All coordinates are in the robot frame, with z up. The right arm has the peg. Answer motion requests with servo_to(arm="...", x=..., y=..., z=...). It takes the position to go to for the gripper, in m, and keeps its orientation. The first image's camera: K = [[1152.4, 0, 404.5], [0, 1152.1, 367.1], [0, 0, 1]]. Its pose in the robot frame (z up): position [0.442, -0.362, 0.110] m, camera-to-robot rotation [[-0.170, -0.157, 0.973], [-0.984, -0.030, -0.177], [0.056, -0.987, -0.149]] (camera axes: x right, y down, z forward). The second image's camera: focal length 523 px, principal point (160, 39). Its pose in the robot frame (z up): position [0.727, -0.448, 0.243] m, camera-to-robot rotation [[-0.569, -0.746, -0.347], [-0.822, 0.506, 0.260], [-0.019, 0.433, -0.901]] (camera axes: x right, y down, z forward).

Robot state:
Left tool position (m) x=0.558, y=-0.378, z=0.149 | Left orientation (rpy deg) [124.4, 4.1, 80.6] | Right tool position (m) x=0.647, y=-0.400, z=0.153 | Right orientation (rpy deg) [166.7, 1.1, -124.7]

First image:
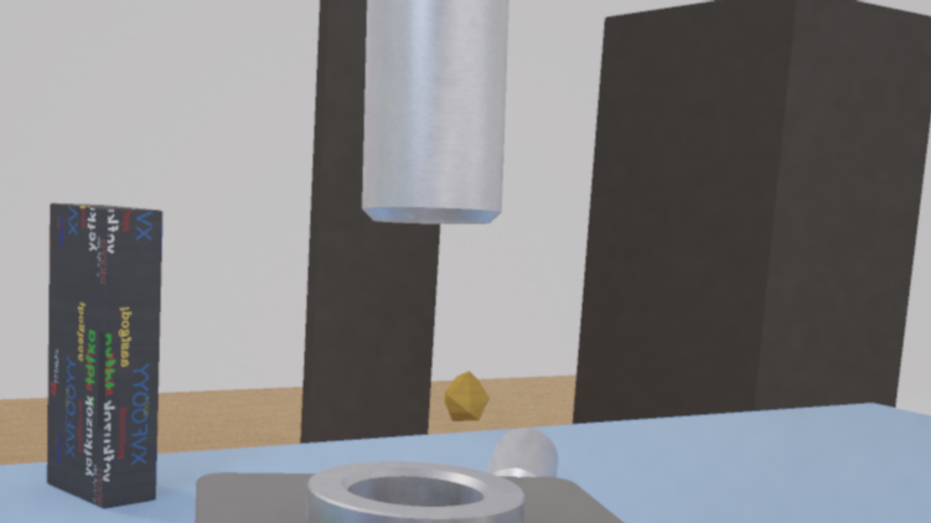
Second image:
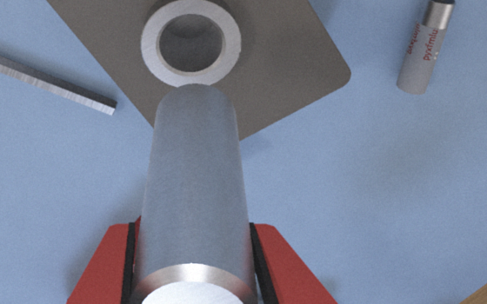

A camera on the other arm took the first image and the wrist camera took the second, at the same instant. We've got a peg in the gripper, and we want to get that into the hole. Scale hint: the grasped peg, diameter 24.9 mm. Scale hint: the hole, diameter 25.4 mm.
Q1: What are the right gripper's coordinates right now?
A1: x=0.647, y=-0.400, z=0.153

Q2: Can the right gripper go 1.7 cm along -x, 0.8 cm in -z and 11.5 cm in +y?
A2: servo_to(arm="right", x=0.630, y=-0.285, z=0.145)

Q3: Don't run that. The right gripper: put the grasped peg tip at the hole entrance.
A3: servo_to(arm="right", x=0.647, y=-0.400, z=0.104)

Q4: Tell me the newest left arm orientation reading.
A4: [124.4, 4.1, 80.6]
